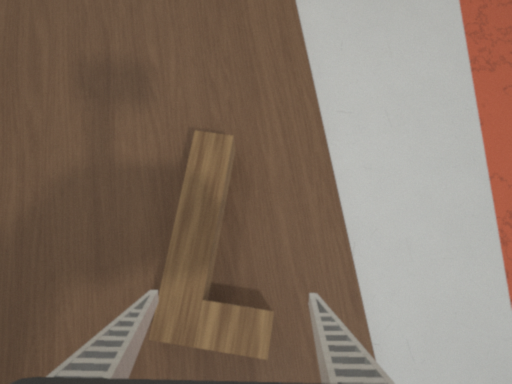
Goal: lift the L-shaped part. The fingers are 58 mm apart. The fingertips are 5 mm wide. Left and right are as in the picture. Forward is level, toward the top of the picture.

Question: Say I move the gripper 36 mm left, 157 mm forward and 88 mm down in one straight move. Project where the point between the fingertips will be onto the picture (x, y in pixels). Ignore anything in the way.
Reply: [195, 75]

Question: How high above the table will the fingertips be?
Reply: 51 mm

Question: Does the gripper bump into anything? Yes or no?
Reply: No

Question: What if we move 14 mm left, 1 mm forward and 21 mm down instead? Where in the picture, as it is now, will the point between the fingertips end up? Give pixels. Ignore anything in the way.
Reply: [205, 296]

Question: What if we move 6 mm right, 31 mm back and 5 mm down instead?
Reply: [249, 383]

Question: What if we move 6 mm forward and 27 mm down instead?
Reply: [237, 283]

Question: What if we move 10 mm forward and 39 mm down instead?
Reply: [238, 278]
